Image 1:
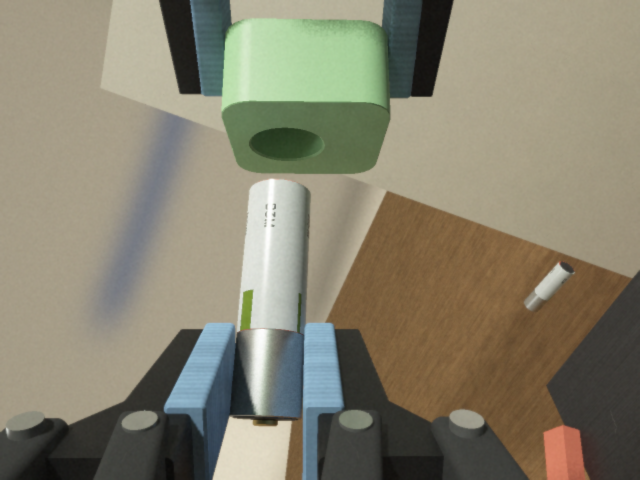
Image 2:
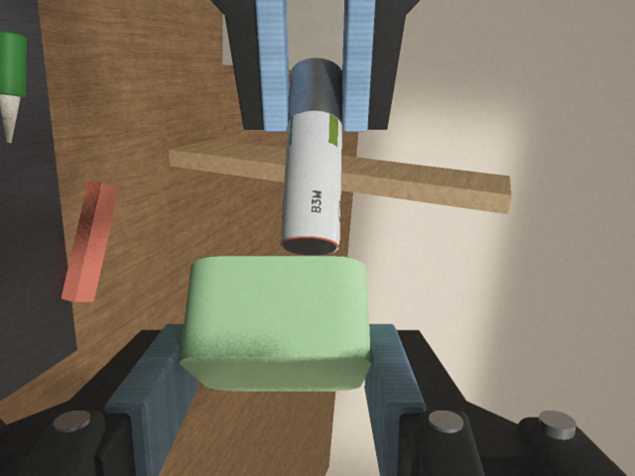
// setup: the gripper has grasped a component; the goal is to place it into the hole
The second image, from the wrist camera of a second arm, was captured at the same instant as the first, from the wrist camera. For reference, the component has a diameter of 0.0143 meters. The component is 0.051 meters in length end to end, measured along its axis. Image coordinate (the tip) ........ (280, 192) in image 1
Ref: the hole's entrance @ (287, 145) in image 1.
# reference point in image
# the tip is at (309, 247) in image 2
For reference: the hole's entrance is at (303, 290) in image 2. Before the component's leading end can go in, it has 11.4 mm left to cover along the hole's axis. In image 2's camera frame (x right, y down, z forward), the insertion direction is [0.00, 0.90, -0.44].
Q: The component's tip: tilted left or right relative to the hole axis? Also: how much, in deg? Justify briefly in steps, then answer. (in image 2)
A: Tip at (309, 247)
50 mm back along its center line: (317, 74)
If it were straight, that would be at (310, 87)
The difference has a component of 5.8 px right
At about 3.59 px/mm, that's 5.8 / 3.59 = 1.6 mm
Its rear end leans asin(1.6 / 50) = 2° that way, so its tip points left
Final answer: Left, 2 degrees

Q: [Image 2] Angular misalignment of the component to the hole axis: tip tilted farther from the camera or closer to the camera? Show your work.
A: Tip at (309, 247)
50 mm back along its center line: (317, 74)
If it were straight, that would be at (310, 87)
The difference has a component of 14.7 px closer to the camera
At about 2.57 px/mm, that's 14.7 / 2.57 = 5.7 mm
Its rear end leans asin(5.7 / 50) = 7° that way, so its tip points farther from the camera
Final answer: Farther

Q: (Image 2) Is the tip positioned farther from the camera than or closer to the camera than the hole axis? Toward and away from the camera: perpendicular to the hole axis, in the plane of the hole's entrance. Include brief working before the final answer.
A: Image 2: tip at (309, 247), hole at (303, 290)
Image 1: tip at (280, 192), hole at (287, 145)
Let g be the gap along the axis, d the offset away from image 2's camera, and s the offset to the right in image 2
s ≈ 1.4 mm
In image 2 it looks 10.4 mm out along the axis: 0.94 g - 0.34 d = 10.4
In image 1 it looks 10.8 mm out along the axis: 0.9 g + 0.43 d + 0.03 s = 10.8
Solving: g = 11.4 mm, d = 1.1 mm
Final answer: Farther

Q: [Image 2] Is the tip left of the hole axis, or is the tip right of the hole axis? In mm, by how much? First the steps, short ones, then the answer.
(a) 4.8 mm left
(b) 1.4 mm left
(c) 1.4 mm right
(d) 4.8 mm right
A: Tip at (309, 247), hole at (303, 290)
Gap along the axis ≈ 11.4 mm
Pushed straight in, it lands at (309, 292)
Its miss has a component of 6.2 px right
Scale that way ≈ 4.35 px/mm
Offset = 6.2 / 4.35 = 1.4 mm
Final answer: c
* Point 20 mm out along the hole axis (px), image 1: (285, 226)
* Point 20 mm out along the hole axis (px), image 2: (304, 213)
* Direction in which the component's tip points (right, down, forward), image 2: [-0.03, 0.94, -0.33]
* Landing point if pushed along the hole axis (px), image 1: (281, 147)

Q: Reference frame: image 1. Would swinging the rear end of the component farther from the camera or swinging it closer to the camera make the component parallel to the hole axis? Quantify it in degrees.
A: Farther, 6 degrees

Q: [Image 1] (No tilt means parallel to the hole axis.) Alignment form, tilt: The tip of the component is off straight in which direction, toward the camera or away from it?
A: The tip is off straight by 6° away from the camera.
